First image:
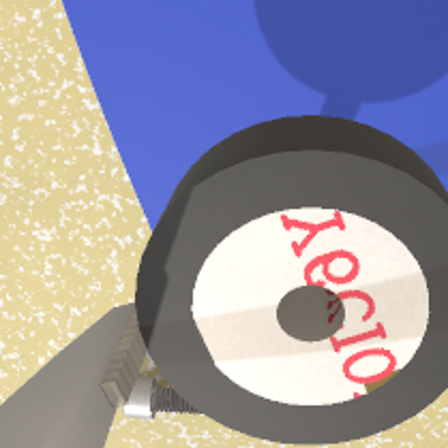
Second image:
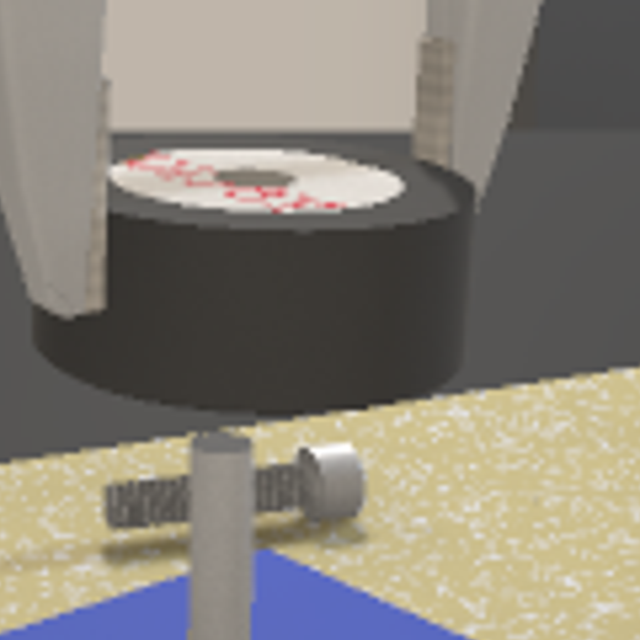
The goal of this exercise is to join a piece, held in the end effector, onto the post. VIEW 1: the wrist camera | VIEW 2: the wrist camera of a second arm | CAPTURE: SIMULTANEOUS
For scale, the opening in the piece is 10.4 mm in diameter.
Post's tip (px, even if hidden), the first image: (314, 247)
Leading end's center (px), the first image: (310, 256)
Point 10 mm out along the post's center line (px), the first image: (316, 269)
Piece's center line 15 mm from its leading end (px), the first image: (310, 294)
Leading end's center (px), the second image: (247, 347)
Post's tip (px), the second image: (221, 443)
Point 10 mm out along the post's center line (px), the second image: (222, 368)
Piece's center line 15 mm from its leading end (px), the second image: (252, 230)
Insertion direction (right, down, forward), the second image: [0.00, 0.98, 0.21]
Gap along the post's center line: 14.0 mm
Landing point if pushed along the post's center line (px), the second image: (245, 454)
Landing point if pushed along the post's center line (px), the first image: (307, 226)

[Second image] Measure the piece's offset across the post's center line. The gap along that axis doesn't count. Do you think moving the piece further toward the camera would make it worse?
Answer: Yes

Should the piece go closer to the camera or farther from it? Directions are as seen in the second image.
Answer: Farther

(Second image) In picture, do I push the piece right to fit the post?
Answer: No
